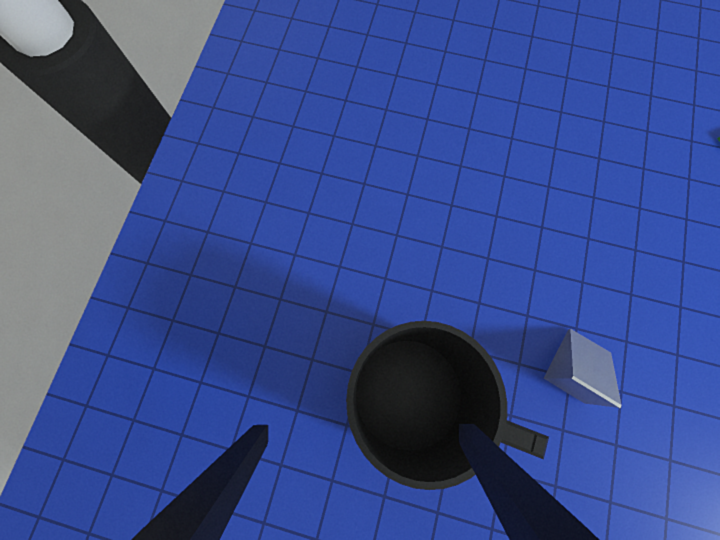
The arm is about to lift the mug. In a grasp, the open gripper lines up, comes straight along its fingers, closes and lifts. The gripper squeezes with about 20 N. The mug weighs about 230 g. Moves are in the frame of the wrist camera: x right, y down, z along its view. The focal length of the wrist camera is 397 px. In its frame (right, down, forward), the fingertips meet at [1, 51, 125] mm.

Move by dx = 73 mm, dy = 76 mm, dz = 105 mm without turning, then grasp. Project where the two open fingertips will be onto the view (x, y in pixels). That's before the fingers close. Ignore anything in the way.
[436, 489] and [540, 489]

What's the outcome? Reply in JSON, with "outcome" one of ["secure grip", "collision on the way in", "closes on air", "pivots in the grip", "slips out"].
{"outcome": "closes on air"}

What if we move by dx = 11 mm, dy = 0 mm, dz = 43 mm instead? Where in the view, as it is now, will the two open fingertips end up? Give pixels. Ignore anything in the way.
[316, 390] and [458, 390]

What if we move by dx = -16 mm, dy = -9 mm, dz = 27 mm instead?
[244, 380] and [400, 379]

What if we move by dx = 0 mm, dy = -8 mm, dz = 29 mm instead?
[285, 382] and [440, 381]

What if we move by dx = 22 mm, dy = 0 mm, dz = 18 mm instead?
[340, 413] and [507, 412]

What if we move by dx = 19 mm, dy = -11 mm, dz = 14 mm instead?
[331, 385] and [503, 385]

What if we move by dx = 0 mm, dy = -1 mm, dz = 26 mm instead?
[283, 402] and [442, 402]

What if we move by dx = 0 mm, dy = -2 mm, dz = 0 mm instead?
[268, 425] and [458, 425]

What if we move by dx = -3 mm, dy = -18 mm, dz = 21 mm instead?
[272, 361] and [435, 360]
